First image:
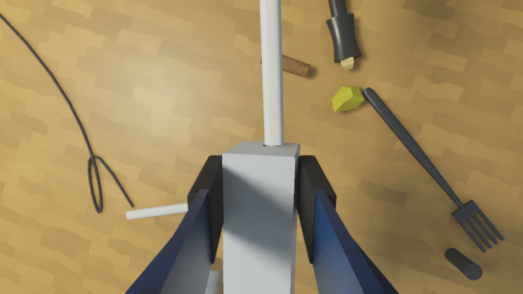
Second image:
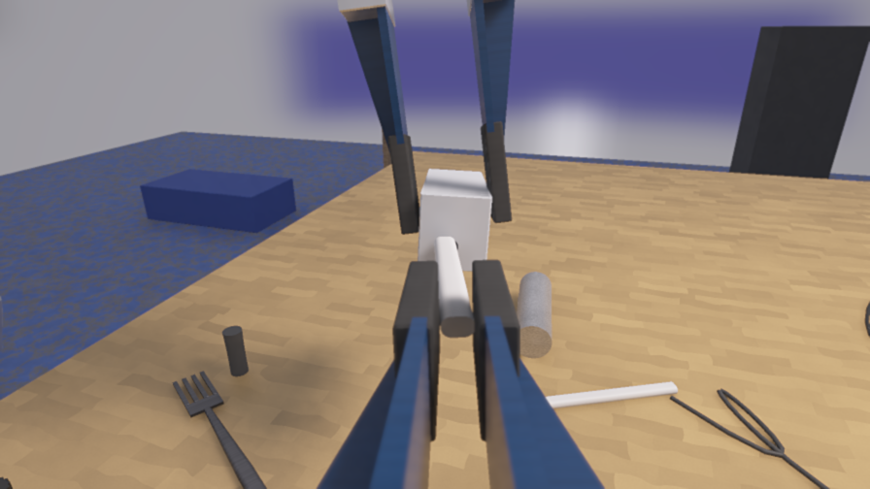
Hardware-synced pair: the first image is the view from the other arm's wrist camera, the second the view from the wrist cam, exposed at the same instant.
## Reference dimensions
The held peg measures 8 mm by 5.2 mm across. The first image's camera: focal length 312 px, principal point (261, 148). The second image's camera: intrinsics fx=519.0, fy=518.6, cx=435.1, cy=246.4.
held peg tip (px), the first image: (274, 144)
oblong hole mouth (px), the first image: (271, 145)
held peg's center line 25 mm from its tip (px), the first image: (272, 83)
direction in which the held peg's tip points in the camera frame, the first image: [0.04, 0.98, 0.22]
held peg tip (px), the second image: (444, 243)
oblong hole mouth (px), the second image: (447, 246)
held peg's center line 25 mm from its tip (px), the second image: (447, 260)
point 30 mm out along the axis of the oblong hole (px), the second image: (447, 270)
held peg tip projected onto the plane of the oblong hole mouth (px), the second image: (444, 242)
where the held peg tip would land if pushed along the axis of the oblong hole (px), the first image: (274, 146)
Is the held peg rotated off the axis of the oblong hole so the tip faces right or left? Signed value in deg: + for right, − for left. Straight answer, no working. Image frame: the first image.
3
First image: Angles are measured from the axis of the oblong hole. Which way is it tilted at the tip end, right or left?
right
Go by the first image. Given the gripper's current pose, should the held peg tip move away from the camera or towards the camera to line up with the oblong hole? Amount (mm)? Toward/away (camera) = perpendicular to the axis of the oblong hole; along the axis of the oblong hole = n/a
2 mm away
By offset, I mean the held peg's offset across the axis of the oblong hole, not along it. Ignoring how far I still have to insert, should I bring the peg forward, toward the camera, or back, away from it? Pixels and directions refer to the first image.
I should bring it back.
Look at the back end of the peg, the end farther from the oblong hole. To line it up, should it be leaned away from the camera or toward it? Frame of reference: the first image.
Away
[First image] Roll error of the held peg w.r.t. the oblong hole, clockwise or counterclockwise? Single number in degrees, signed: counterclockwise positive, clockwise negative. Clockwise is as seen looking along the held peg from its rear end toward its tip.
5
